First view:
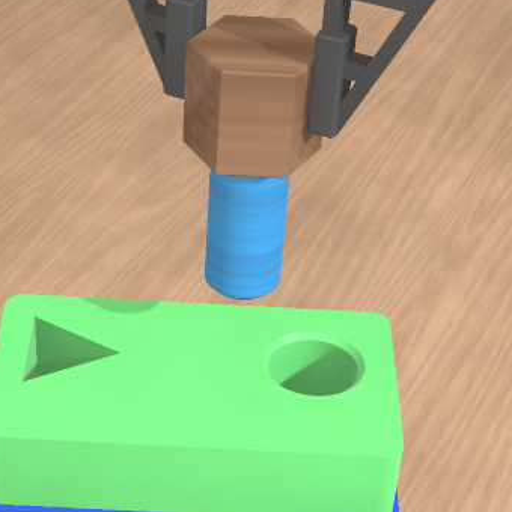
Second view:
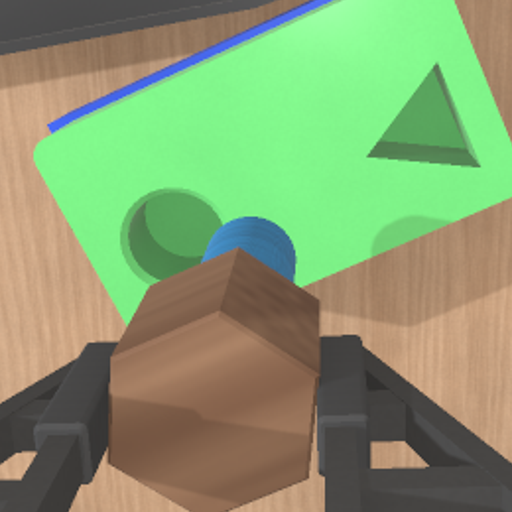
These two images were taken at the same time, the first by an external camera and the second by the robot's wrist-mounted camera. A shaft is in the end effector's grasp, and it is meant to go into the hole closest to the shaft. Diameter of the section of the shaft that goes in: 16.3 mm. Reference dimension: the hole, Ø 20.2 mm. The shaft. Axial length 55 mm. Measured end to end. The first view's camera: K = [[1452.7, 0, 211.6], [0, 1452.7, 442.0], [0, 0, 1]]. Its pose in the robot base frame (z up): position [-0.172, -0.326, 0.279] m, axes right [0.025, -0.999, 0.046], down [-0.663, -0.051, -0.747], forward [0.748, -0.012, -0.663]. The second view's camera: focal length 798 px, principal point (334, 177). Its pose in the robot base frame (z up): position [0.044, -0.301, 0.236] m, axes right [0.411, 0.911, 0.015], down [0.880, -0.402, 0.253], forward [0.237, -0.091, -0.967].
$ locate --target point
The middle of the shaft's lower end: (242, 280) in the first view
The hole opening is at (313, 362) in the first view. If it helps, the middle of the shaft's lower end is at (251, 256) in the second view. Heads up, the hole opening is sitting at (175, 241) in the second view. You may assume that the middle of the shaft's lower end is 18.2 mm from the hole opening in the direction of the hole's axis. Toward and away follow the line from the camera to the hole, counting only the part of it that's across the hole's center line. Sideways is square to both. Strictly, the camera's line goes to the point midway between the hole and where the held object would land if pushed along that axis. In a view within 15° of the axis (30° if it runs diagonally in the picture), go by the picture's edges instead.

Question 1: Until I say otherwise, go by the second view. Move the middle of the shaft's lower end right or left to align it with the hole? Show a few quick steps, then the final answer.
Tip at (251, 256), hole at (175, 241)
Gap along the axis ≈ 18.2 mm
Pushed straight in, it lands at (259, 225)
Its miss has a component of 72.1 px right
Scale that way ≈ 4.89 px/mm
Offset = 72.1 / 4.89 = 14.7 mm
=> Left

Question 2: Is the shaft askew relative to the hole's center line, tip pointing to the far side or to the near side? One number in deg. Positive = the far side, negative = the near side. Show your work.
Tip at (251, 256)
50 mm back along its center line: (216, 399)
If it were straight, that would be at (216, 399)
The difference has a component of 0.0 px to the near side
At about 7.35 px/mm, that's 0.0 / 7.35 = 0.0 mm
Its tail end leans asin(0.0 / 50) = 0° that way
=> 0

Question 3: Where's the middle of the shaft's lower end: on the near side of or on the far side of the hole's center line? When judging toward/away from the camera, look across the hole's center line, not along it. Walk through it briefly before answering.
The second view: tip at (251, 256), hole at (175, 241)
The first view: tip at (242, 280), hole at (313, 362)
Let g be the gap along the axis, d the offset away from the second view's camera, and s the offset to the right in the second view
s ≈ 14.7 mm
In the second view it looks -3.7 mm out along the axis: 0.37 g + 0.92 d - 0.11 s = -3.7
In the first view it looks 15.8 mm out along the axis: 0.79 g + 0.47 d + 0.4 s = 15.8
Solving: g = 18.3 mm, d = -9.6 mm
=> Near side
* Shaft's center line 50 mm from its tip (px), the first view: (257, 67)
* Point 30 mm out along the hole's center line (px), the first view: (327, 250)
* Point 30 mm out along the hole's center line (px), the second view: (144, 299)
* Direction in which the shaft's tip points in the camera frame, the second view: [-0.02, -0.25, 0.97]
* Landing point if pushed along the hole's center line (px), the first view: (237, 347)

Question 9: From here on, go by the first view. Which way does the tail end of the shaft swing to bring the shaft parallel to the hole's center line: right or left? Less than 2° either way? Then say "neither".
neither

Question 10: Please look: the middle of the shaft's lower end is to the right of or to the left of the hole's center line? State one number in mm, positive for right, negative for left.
-17.3

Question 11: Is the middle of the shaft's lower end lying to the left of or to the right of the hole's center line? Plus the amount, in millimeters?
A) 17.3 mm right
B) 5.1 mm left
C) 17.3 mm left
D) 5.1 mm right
C
